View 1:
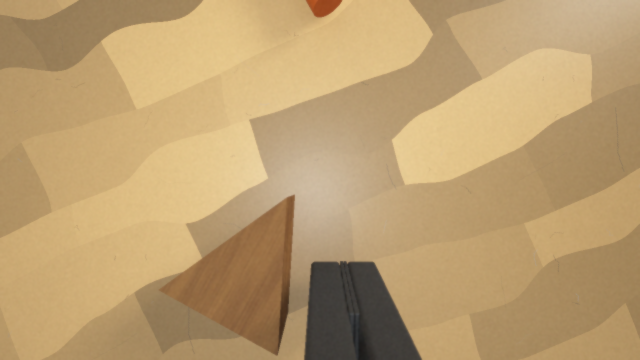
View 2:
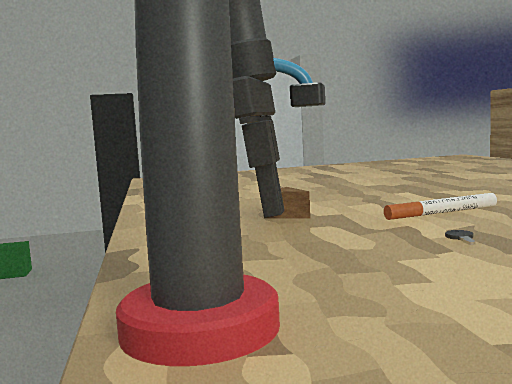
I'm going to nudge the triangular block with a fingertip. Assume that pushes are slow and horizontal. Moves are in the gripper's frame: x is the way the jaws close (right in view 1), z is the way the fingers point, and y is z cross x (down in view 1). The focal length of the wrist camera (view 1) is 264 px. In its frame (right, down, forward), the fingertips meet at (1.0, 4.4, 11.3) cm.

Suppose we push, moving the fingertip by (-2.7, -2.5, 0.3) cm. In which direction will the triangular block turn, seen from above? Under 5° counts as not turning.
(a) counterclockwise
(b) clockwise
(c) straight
a

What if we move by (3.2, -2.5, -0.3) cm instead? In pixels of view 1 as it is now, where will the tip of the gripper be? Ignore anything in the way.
(422, 229)

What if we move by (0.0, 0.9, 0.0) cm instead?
(342, 302)
